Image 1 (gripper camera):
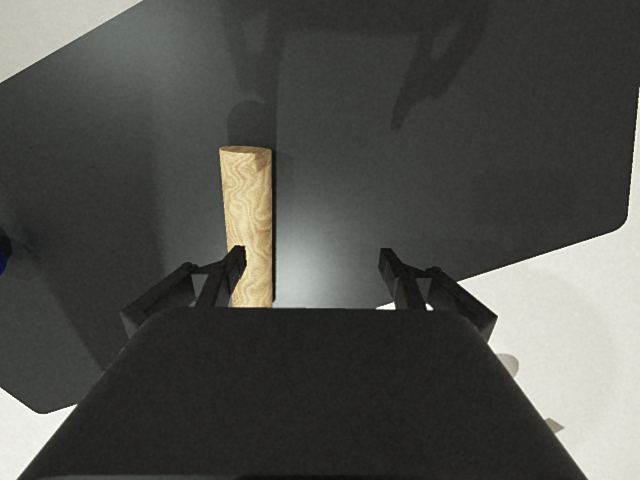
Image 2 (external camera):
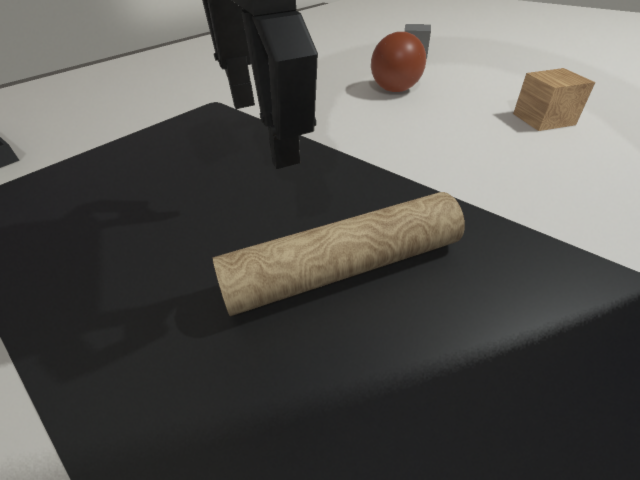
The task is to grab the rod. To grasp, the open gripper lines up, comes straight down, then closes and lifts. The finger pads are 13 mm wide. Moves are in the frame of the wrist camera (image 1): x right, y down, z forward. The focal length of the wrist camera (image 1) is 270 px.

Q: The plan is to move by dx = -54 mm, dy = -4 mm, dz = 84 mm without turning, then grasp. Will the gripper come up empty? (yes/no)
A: no

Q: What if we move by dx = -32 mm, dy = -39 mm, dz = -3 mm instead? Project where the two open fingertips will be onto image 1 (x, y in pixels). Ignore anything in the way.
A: (189, 187) and (325, 190)

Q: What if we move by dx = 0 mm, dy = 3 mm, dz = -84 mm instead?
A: (162, 285) and (444, 289)

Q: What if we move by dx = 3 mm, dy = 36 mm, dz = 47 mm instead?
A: (266, 299) and (369, 300)

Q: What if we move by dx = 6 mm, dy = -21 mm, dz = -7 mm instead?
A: (253, 218) and (392, 221)

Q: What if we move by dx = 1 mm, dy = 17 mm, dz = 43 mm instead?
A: (262, 275) and (367, 276)

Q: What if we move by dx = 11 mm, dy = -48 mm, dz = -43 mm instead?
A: (245, 147) and (427, 152)

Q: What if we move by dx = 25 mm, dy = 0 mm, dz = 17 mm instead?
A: (292, 253) and (412, 256)

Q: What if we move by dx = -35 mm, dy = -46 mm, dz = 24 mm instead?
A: (204, 185) and (320, 188)
